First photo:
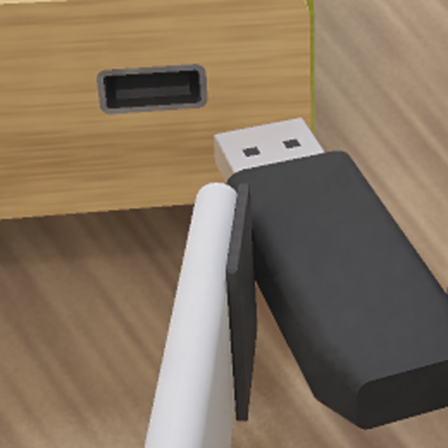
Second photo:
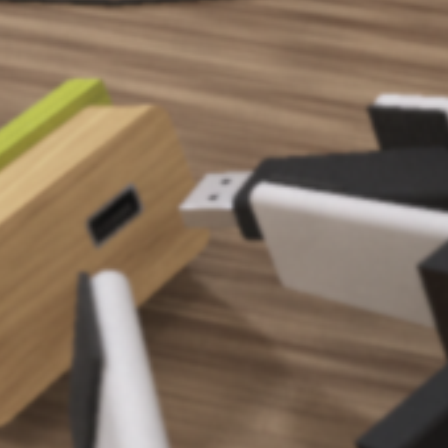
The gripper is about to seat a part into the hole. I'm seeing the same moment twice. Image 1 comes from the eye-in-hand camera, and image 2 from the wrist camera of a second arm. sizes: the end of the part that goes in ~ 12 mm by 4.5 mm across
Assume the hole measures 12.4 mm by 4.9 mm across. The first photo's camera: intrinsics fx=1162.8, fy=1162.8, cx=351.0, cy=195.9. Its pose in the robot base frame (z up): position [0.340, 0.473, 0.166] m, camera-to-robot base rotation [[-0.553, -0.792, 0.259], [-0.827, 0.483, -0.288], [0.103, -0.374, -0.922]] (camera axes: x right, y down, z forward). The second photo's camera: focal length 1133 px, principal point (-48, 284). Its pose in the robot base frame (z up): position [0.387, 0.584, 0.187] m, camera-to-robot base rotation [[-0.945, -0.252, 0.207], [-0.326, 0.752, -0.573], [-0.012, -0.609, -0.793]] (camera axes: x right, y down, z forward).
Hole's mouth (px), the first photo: (152, 89)
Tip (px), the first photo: (258, 139)
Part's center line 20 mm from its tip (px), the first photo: (310, 226)
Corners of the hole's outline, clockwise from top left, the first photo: (102, 75), (199, 69), (201, 102), (106, 108)
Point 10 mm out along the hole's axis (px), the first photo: (154, 127)
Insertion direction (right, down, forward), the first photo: [-0.16, -0.55, 0.82]
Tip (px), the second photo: (196, 200)
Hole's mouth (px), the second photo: (114, 215)
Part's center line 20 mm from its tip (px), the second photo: (296, 197)
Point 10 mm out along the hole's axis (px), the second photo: (153, 219)
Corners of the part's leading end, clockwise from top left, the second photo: (206, 173), (213, 193), (185, 228), (177, 208)
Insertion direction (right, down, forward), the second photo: [-0.57, -0.12, 0.81]
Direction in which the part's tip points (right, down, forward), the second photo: [-0.72, -0.02, 0.70]
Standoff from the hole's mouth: 7 mm
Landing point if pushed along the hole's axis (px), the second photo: (167, 198)
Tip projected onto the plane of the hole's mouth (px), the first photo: (253, 111)

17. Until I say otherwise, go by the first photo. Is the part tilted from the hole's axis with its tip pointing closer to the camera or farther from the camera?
Closer

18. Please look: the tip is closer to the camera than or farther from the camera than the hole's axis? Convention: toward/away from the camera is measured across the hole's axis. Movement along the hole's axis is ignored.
Farther

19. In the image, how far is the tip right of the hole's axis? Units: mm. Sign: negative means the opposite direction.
+13

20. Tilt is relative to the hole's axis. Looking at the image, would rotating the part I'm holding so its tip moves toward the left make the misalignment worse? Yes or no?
Yes

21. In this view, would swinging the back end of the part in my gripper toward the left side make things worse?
No

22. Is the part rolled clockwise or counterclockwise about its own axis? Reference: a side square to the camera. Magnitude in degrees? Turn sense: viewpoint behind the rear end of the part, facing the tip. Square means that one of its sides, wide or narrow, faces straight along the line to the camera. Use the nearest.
24 degrees clockwise

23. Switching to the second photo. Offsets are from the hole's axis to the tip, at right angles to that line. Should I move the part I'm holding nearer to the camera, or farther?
I should move it nearer.
